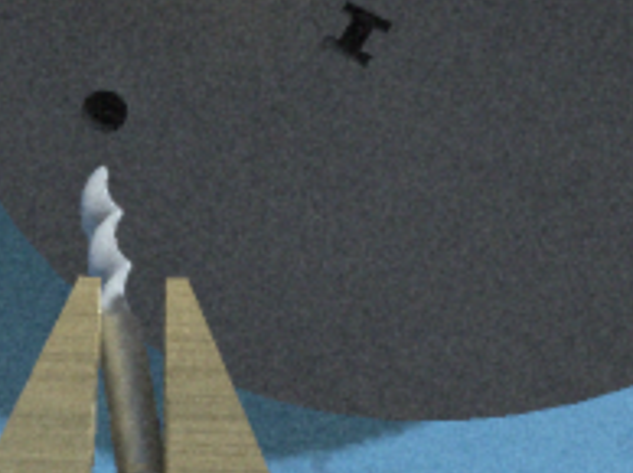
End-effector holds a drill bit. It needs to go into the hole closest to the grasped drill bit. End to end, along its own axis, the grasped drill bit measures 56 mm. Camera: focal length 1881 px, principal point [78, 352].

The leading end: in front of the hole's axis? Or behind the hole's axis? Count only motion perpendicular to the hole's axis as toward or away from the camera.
behind
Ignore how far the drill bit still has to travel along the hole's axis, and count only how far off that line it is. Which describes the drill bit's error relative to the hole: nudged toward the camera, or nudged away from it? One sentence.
It's nudged away from the camera.
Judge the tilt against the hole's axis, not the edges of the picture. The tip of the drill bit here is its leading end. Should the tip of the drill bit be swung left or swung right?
It should be swung right.
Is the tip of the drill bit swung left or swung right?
It's swung left.
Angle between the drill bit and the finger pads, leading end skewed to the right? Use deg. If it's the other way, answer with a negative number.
-6
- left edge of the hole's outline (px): [81, 110]
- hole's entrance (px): [104, 111]
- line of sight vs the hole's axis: 25 degrees
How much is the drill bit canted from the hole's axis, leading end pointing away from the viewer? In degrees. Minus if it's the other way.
0
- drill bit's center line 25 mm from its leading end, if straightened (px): [88, 297]
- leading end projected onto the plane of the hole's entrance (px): [99, 149]
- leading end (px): [96, 183]
